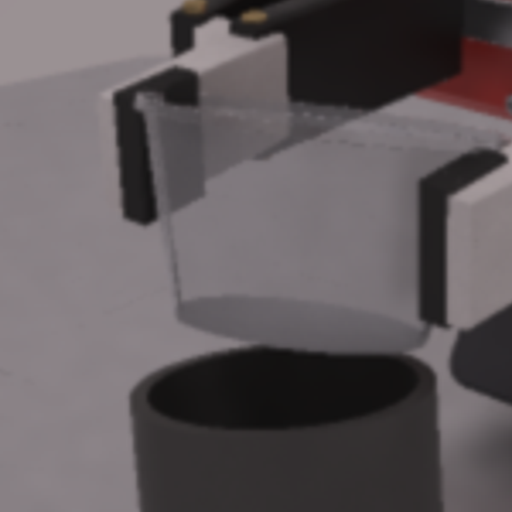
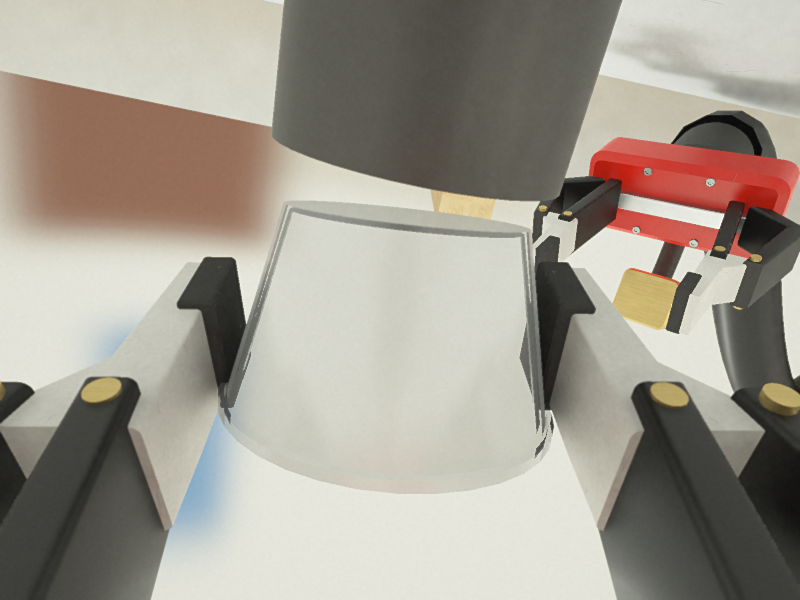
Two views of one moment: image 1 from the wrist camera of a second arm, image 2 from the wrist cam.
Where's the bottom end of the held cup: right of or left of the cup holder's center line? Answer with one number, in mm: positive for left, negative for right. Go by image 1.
-3.5

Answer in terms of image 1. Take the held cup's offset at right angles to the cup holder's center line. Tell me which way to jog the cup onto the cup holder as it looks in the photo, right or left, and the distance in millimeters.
Left, 3.5 millimeters

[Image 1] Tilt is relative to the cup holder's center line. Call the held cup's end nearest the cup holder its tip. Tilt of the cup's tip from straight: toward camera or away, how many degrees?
Toward, 5°

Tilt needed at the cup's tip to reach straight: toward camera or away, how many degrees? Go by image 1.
Away, 5°

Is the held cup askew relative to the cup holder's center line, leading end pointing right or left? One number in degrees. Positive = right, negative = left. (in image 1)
-10

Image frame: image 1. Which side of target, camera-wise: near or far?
Far.

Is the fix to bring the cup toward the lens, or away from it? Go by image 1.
Toward the lens, 4.4 mm.
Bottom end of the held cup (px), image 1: (299, 325)
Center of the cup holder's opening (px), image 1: (282, 385)
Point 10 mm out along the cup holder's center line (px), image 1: (278, 328)
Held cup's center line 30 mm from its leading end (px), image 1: (319, 149)
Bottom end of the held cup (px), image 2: (407, 214)
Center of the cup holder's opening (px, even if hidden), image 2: (417, 159)
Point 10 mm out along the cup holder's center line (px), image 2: (406, 212)
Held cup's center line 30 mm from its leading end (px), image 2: (390, 371)
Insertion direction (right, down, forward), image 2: [0.19, -0.90, -0.40]
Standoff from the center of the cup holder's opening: 9.0 mm
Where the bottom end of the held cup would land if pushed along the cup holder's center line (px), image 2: (418, 164)
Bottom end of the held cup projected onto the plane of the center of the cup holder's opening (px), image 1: (302, 376)
